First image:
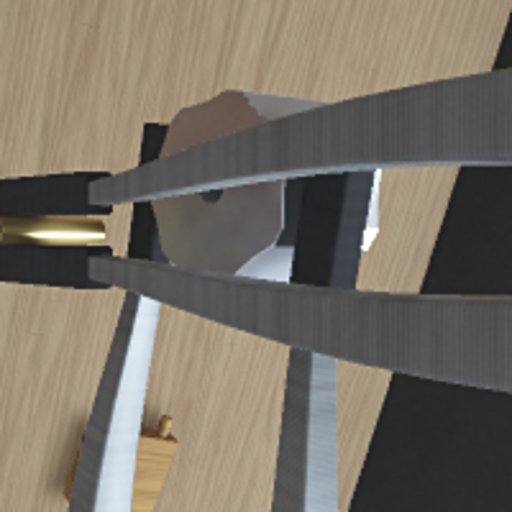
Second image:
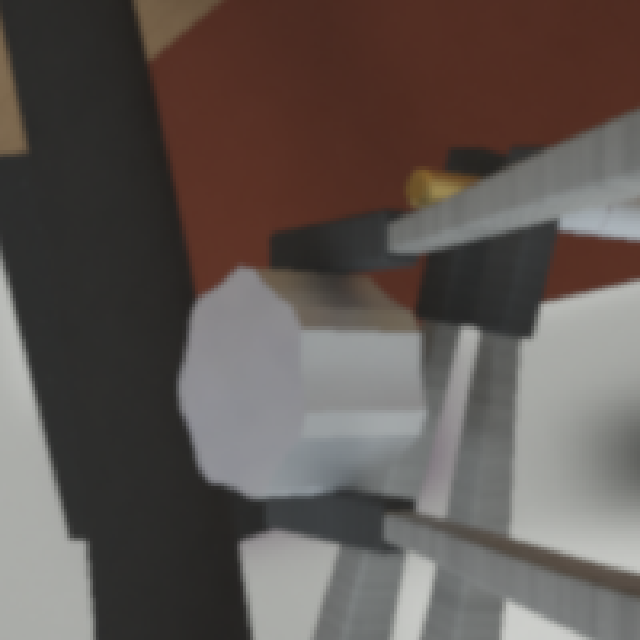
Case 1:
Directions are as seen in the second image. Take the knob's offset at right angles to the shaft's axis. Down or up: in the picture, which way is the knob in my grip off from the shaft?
down

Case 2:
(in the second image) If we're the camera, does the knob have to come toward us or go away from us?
toward us

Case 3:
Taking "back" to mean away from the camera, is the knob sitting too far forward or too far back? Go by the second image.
too far back
